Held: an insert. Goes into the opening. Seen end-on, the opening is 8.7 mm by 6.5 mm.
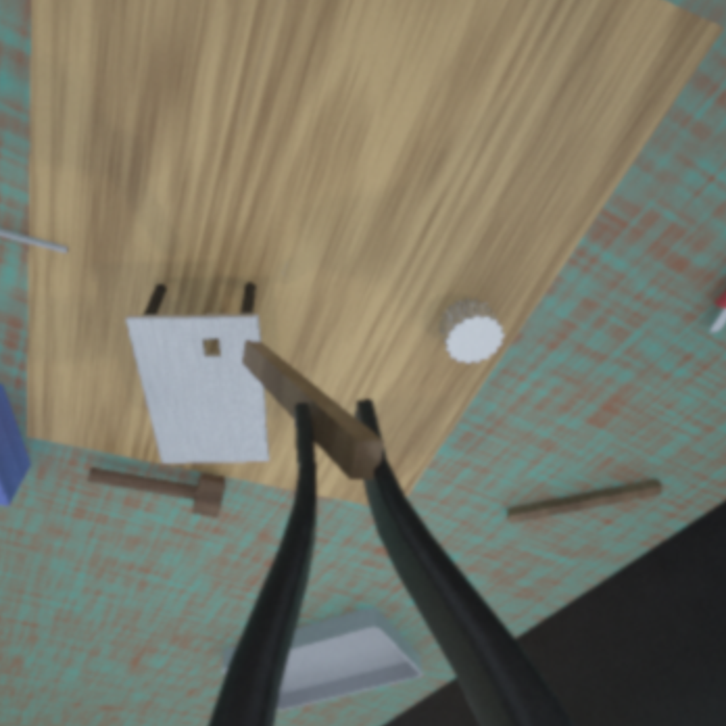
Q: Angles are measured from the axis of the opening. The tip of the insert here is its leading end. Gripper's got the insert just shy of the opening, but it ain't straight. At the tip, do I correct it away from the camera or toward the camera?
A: Toward
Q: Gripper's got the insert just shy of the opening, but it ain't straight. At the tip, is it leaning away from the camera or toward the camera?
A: Away
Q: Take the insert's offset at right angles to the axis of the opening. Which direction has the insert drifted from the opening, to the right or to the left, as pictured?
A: It has drifted to the right.
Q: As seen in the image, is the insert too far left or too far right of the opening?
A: Too far right
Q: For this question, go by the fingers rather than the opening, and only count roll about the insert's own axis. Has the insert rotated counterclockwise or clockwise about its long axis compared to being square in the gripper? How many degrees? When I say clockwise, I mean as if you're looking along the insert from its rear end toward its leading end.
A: Unclear from this view: somewhere between 28.0 deg clockwise and 2.0 deg counterclockwise. A closer look or another angle would help.
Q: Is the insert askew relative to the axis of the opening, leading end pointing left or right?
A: left
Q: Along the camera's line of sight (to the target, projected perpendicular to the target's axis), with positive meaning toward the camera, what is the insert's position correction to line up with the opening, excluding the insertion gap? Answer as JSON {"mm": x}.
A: {"mm": -18.0}
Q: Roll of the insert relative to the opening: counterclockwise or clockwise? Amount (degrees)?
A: Unclear from this view: somewhere between 33.0 deg clockwise and 4.0 deg clockwise. A closer look or another angle would help.
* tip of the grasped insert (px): [251, 352]
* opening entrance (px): [211, 348]
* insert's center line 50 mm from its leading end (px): [303, 400]
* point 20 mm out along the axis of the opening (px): [204, 380]
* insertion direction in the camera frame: [-0.01, -0.61, 0.80]
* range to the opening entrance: 20.6 cm
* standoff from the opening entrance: 23.5 mm
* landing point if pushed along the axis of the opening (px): [255, 315]
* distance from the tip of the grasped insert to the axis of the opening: 22.9 mm
